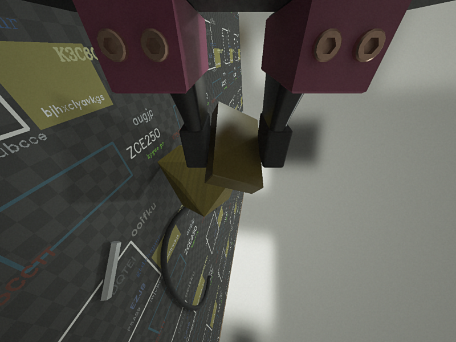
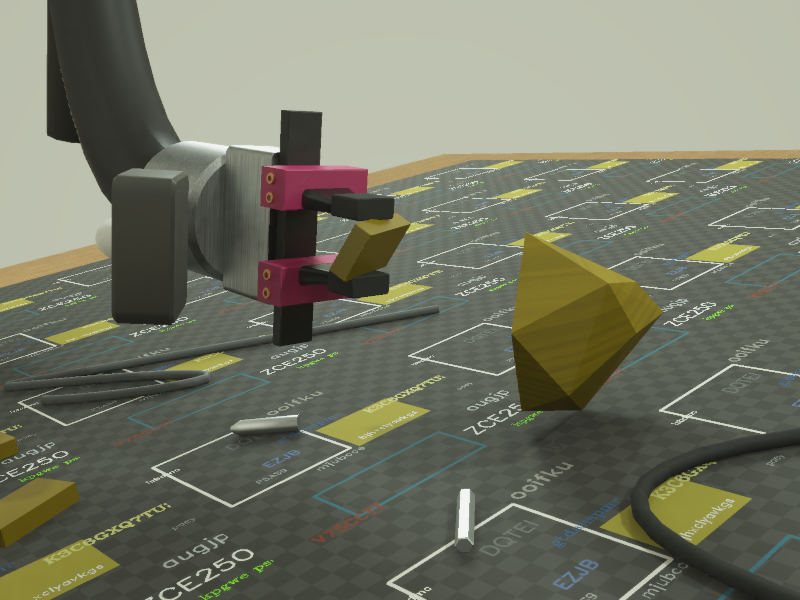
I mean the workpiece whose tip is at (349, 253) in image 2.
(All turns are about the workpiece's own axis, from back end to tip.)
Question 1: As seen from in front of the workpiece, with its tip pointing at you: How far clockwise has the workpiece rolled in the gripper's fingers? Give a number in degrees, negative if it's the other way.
28
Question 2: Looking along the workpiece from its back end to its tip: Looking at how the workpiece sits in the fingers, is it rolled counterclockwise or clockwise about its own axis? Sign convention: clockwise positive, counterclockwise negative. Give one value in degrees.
-28
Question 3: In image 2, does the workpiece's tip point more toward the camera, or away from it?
toward
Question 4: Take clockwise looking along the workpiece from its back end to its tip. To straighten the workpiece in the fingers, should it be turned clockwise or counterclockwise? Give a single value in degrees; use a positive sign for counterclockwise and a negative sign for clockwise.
-28
